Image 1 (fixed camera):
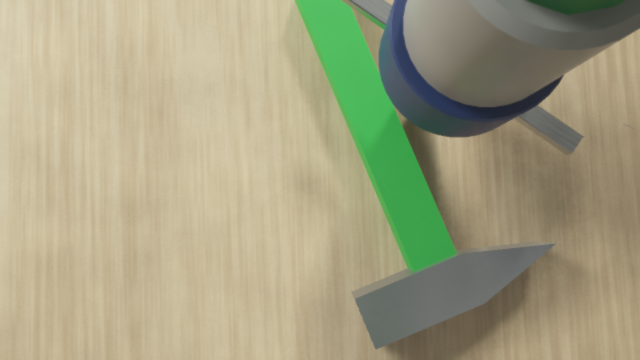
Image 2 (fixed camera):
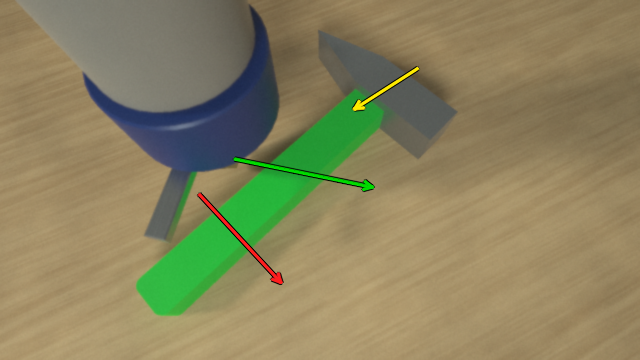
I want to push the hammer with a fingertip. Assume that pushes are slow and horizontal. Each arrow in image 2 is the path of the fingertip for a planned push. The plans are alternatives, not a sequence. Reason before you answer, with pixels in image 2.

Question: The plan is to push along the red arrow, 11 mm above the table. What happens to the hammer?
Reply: Center of mass: (376, 105)
Path: (199, 194) to (280, 282)
Looking along the push, its line passes 110 mm right of the center of mass.
Pushing on the right turns it counterclockwise.
Answer: It slides, and turns counterclockwise by about 25° (seen from above).

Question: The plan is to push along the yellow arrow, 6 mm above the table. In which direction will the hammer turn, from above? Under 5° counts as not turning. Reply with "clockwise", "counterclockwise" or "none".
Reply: Center of mass: (376, 105)
Path: (417, 68) to (354, 108)
Looking along the push, its line passes 9 mm right of the center of mass.
Pushing on the right turns it counterclockwise.
Answer: counterclockwise
